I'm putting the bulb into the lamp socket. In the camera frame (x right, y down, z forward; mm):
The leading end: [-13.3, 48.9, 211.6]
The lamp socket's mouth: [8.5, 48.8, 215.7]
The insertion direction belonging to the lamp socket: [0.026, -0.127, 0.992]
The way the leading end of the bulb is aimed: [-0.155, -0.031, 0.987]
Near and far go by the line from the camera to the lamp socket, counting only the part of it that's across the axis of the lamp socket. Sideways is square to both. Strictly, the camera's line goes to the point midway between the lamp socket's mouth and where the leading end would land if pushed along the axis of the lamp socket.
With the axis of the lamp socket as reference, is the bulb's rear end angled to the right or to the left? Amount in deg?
right, 10°
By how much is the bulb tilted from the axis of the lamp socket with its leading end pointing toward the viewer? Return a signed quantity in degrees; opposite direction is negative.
-7
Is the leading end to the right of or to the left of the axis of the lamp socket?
left
